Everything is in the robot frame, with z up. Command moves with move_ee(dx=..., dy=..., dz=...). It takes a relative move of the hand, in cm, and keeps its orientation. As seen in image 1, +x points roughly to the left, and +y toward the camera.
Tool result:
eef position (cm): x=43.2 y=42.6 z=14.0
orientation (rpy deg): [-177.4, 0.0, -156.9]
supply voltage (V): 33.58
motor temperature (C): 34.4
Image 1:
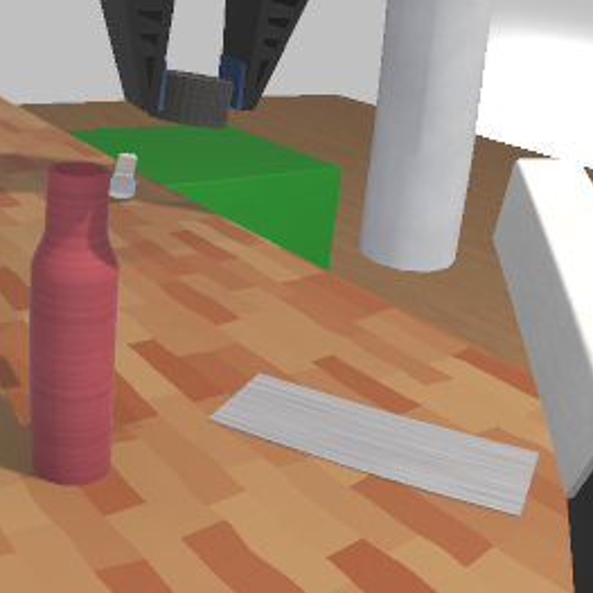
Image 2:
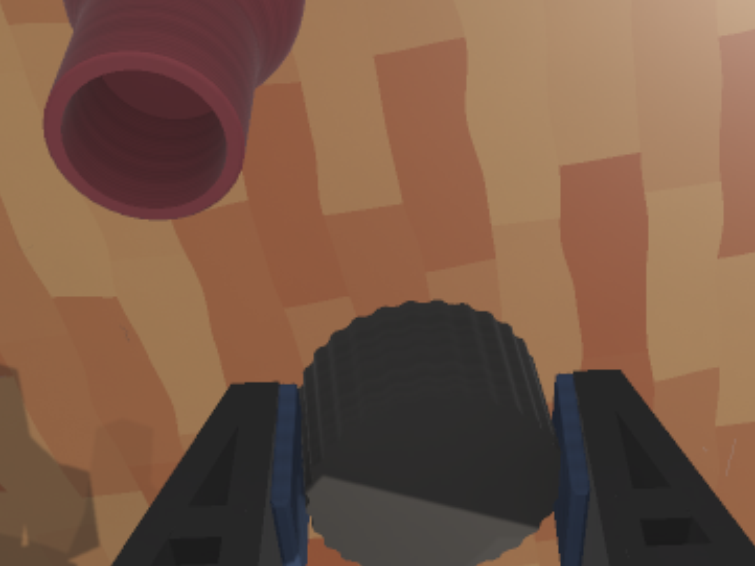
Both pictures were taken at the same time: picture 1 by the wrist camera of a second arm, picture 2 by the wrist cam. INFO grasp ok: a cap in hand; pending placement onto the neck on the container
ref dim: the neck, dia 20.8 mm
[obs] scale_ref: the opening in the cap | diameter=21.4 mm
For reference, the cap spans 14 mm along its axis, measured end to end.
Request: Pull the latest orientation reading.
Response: [-177.4, 0.0, -156.9]
